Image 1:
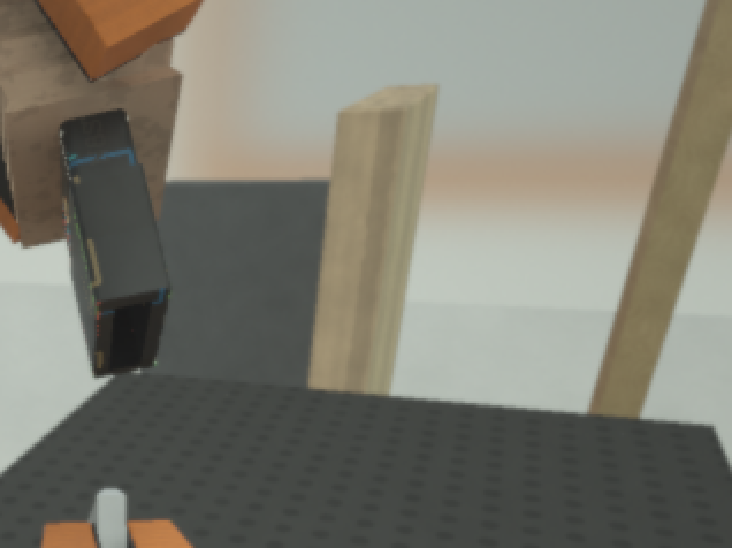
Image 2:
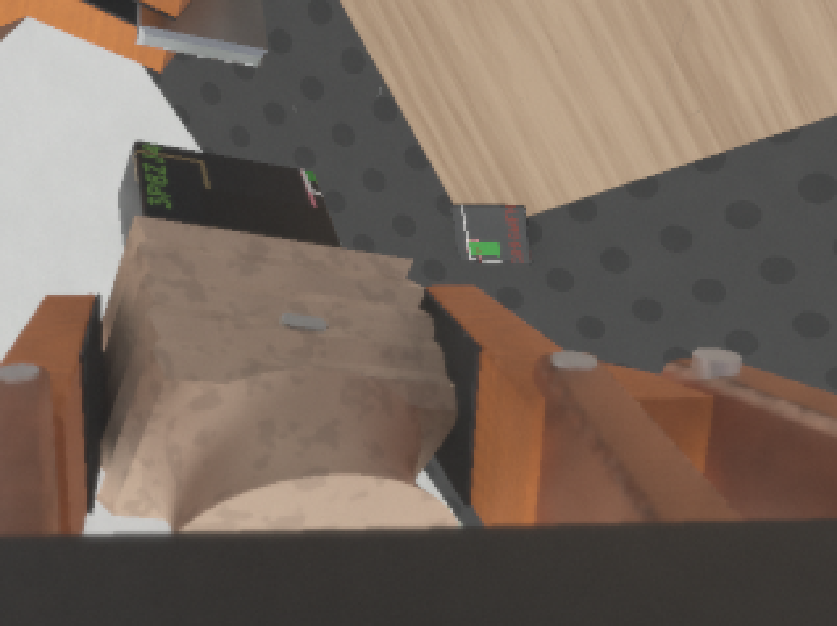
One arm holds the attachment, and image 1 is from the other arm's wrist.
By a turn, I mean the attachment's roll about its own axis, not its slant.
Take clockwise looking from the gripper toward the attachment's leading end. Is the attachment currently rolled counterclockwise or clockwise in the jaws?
Clockwise
